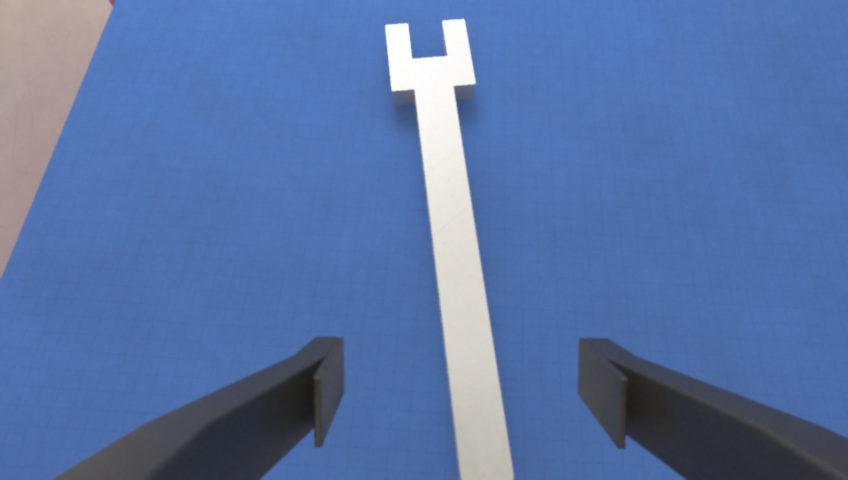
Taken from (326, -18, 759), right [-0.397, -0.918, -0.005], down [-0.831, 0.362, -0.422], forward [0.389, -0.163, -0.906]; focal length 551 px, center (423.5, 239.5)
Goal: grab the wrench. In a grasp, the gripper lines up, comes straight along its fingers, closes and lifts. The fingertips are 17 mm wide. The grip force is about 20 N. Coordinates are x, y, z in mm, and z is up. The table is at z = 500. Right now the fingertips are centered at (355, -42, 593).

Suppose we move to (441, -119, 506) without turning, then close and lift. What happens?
A finger hits the wrench on the way in.

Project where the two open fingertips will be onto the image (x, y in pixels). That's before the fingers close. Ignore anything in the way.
(448, 192) and (581, 193)

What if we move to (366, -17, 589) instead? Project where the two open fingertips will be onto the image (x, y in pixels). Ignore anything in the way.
(257, 365) and (485, 366)

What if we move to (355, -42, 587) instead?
(347, 369) and (572, 370)
